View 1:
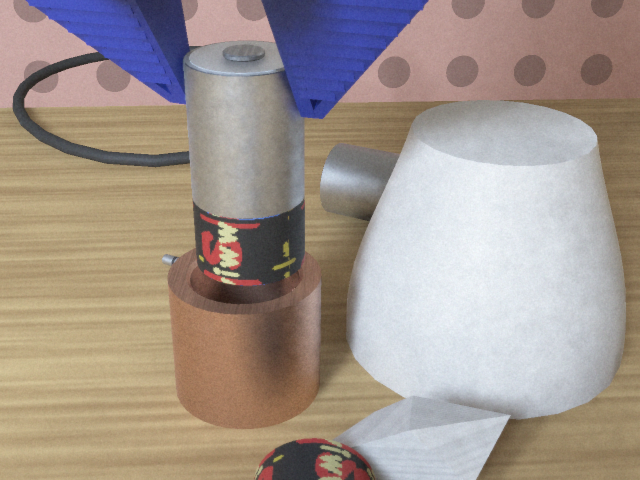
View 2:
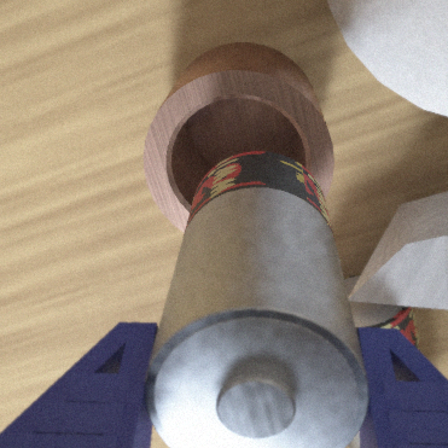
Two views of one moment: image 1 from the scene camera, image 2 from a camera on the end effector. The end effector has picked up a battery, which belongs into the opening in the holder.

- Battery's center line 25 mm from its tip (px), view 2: (257, 284)
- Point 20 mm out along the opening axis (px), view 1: (242, 201)
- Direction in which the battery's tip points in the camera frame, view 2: [0.03, -0.42, 0.91]
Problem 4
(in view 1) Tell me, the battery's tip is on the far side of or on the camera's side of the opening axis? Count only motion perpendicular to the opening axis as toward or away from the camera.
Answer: Camera's side
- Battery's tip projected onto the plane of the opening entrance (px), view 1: (251, 288)
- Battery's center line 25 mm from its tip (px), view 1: (247, 163)
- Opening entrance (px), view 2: (238, 166)
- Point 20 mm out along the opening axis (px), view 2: (234, 207)
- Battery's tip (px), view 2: (259, 213)
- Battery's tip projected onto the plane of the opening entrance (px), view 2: (259, 196)
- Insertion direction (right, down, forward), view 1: [-0.01, 0.88, 0.47]
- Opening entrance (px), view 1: (244, 273)
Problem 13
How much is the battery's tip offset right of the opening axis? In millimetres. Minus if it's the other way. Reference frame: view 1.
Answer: 1.6
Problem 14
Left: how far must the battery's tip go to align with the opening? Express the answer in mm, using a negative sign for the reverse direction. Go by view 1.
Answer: 1.6
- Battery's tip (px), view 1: (251, 258)
